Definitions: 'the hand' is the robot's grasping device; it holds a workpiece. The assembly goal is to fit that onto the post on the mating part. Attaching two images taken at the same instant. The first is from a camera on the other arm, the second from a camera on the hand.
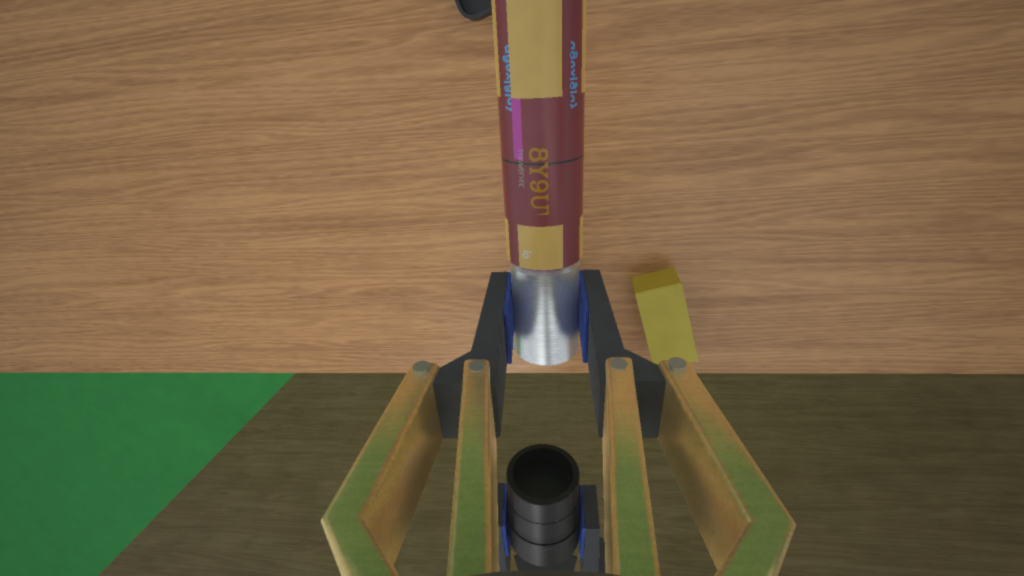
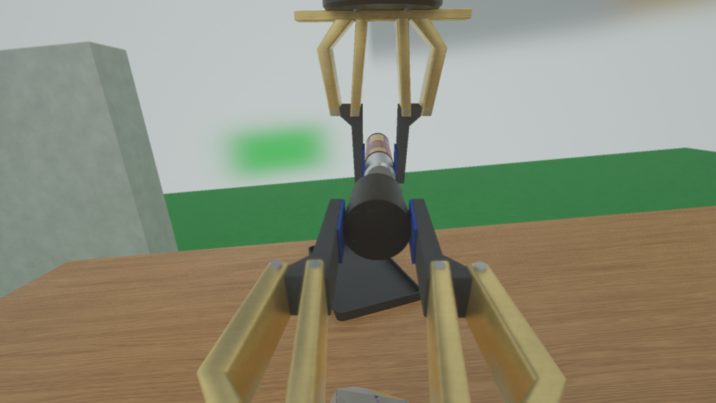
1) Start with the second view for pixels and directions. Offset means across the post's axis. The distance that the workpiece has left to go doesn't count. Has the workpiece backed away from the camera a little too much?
No
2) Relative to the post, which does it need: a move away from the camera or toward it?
away
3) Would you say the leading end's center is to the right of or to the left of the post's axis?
Left
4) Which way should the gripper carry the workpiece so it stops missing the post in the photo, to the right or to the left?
It should carry it to the right.
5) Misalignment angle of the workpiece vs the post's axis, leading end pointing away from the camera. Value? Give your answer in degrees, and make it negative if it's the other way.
-3
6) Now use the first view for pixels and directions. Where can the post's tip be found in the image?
(546, 350)
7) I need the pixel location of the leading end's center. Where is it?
(542, 472)
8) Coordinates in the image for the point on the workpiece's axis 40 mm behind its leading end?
(543, 528)
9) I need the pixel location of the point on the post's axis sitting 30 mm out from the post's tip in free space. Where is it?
(548, 409)
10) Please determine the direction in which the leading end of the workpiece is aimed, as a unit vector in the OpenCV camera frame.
[-0.04, -0.86, -0.51]
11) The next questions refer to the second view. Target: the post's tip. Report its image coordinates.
(379, 178)
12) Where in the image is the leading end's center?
(376, 197)
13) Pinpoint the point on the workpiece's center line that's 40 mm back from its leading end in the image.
(376, 229)
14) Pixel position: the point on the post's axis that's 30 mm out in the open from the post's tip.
(380, 190)
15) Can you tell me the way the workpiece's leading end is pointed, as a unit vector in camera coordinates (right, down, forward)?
[0.05, -0.40, 0.92]
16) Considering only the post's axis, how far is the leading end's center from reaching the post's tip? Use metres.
0.0600 m
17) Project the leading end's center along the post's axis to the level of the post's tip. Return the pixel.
(375, 171)
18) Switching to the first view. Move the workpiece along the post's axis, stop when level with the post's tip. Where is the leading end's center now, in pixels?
(539, 359)
